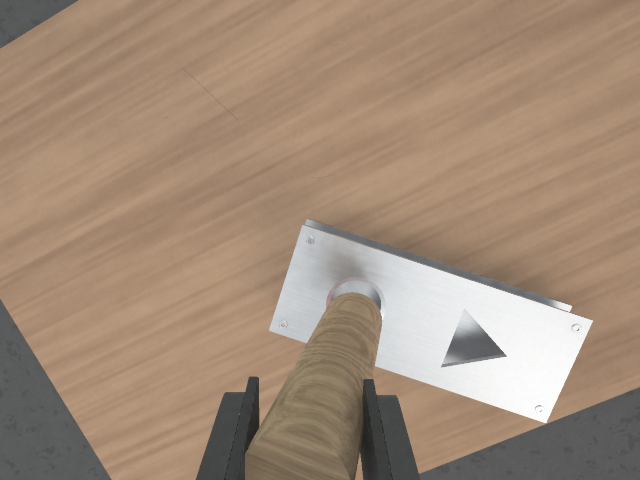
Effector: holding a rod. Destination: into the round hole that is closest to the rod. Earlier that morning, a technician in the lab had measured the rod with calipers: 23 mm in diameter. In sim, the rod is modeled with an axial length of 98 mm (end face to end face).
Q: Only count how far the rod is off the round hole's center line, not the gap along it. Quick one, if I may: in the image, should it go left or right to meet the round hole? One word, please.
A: right
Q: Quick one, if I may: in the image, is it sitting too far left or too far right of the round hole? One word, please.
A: left
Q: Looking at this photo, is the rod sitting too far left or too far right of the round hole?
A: It's sitting too far left.
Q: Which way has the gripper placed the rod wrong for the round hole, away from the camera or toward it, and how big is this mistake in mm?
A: Toward the camera, 3.2 mm.
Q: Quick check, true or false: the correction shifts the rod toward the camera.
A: False
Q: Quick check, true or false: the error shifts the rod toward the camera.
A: True
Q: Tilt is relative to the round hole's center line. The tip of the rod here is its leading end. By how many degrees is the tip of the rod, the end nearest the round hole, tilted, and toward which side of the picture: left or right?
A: 7° to the right
